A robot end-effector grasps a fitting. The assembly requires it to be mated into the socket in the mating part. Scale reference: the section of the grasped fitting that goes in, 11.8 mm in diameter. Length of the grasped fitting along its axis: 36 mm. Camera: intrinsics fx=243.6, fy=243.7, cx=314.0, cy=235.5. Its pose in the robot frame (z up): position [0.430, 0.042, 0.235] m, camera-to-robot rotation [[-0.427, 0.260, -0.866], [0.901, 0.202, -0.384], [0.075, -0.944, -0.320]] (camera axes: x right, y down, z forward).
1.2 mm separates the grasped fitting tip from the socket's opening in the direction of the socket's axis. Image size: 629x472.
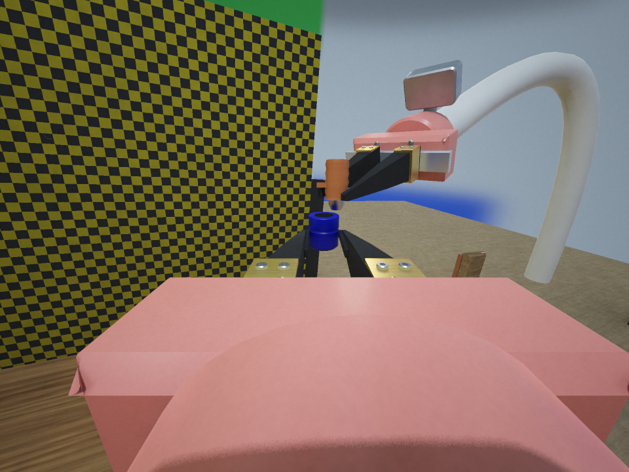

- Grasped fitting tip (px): [336, 209]
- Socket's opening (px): [323, 215]
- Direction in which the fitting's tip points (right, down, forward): [-0.01, 0.98, 0.21]
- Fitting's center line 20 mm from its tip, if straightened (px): [336, 182]
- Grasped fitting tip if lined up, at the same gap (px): [323, 213]
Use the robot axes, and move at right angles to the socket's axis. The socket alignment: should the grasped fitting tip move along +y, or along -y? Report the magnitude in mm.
4 mm -y
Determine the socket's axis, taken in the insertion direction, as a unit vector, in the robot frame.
[-0.04, 0.07, -1.00]
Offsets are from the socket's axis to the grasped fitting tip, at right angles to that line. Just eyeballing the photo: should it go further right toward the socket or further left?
It should go further left.
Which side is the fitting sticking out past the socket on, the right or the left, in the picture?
right
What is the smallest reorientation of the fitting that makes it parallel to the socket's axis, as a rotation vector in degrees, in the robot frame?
[-3, 7, 1]
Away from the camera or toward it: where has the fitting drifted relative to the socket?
Away from it
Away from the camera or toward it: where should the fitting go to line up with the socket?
Toward it
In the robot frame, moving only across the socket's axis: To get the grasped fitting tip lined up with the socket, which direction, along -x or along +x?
+x
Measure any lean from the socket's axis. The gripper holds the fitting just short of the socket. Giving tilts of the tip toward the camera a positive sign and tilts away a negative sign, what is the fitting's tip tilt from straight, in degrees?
+7°
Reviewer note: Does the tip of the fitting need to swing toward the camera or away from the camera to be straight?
The tip needs to swing 7° away from the camera.
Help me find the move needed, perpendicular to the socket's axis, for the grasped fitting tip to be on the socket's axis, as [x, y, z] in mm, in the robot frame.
[14.4, -3.8, -0.8]
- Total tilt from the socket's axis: 7 degrees
